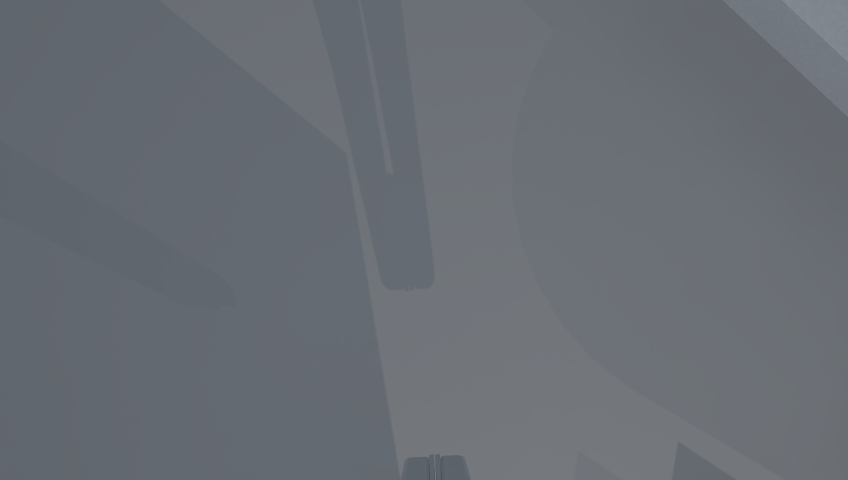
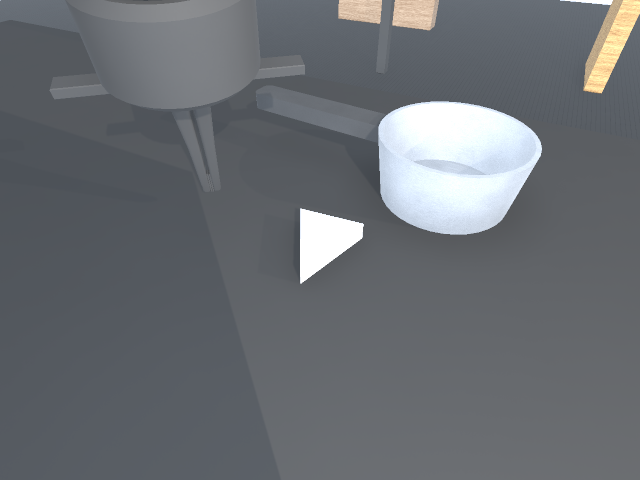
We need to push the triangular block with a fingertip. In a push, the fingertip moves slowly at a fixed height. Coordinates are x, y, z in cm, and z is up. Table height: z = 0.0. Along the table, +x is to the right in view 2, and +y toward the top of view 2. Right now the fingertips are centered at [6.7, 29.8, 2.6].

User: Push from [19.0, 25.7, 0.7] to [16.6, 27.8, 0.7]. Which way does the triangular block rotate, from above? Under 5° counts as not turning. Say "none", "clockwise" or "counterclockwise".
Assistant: counterclockwise
